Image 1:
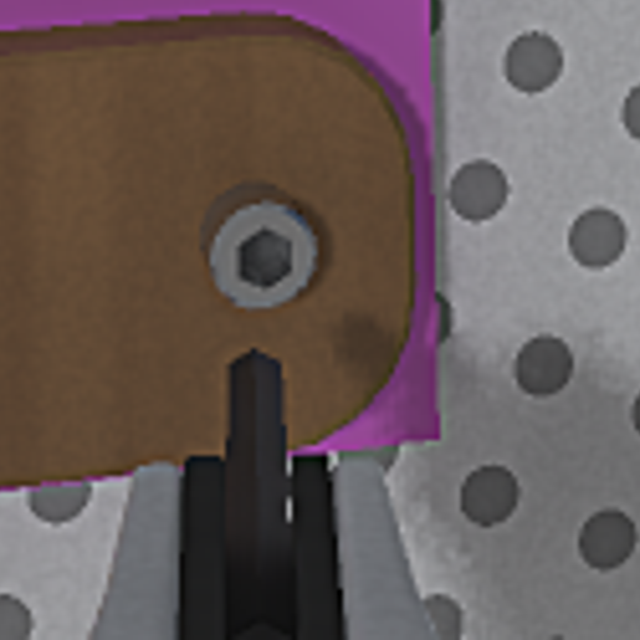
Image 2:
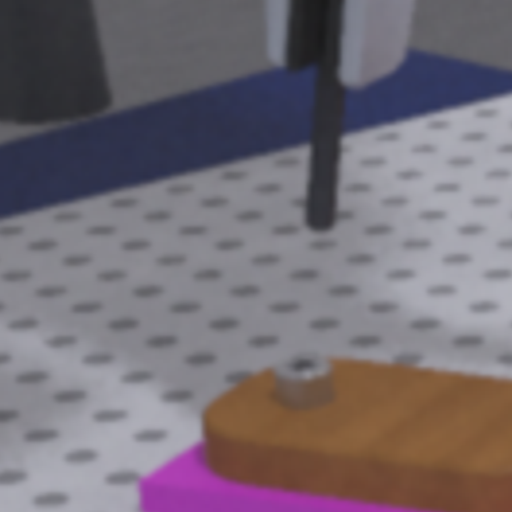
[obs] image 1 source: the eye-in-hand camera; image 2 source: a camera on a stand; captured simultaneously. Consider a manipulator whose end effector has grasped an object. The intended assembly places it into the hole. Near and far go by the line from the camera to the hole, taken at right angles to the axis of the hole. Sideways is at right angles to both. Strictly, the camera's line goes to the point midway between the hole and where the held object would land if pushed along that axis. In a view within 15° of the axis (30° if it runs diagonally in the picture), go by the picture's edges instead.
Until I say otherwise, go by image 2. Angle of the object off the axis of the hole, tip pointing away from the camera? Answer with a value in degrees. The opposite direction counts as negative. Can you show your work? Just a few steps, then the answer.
If it were straight, the object would be seen about 73° from end-on
It's seen about 67° from end-on
Its back end leans 73 - 67 = 6° nearer to the camera, so its tip points further from the camera
Answer: 6
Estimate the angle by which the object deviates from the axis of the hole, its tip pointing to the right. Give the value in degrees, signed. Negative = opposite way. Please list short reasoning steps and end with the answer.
Tip at [319, 227]
10 mm back along its center line: [325, 153]
If it were straight, that would be at [312, 150]
The difference has a component of 12.4 px to the right
At about 8.02 px/mm, that's 12.4 / 8.02 = 1.5 mm
Its back end leans asin(1.5 / 10) = 9° that way, so its tip points to the left
Answer: -9
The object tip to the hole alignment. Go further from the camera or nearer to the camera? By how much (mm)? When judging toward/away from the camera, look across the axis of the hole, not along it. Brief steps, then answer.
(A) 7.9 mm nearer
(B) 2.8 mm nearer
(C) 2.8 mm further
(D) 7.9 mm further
Image 2: tip at [319, 227], hole at [302, 365]
Image 1: tip at [254, 377], hole at [264, 259]
Let g be the gap along the axis, d the offset away from image 2's camera, and s the offset to the right in image 2
s ≈ 3.7 mm
In image 2 it looks 17.0 mm out along the axis: 0.94 g + 0.33 d = 17.0
In image 1 it looks 5.6 mm out along the axis: 0.41 g + 0.91 d + 0.09 s = 5.6
Solving: g = 19.1 mm, d = -2.8 mm
Answer: C
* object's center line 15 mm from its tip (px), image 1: [257, 496]
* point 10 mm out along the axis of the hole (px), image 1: [295, 316]
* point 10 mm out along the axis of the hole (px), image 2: [295, 291]
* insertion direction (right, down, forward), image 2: [0.02, 0.90, 0.44]
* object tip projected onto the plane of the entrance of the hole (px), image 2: [332, 370]
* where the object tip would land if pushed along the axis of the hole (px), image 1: [200, 260]
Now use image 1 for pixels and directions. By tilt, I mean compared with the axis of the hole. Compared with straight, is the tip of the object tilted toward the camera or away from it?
The tip is tilted 5° away from the camera.
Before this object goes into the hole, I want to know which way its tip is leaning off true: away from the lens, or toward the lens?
Away from the lens
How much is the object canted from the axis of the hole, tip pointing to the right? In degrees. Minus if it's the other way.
10
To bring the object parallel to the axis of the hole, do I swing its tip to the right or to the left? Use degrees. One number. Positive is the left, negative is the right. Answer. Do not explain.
10
